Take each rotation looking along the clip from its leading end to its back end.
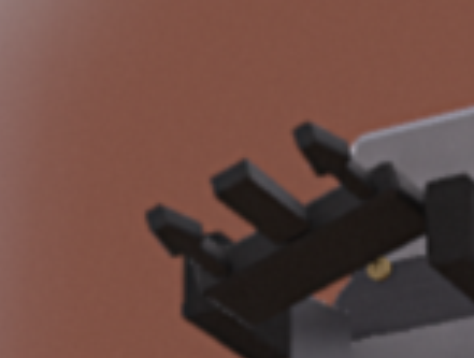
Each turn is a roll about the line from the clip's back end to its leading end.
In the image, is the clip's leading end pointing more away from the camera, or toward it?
Toward
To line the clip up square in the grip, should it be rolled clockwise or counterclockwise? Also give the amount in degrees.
Clockwise, 17°
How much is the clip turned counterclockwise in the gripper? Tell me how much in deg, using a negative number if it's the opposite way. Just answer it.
17
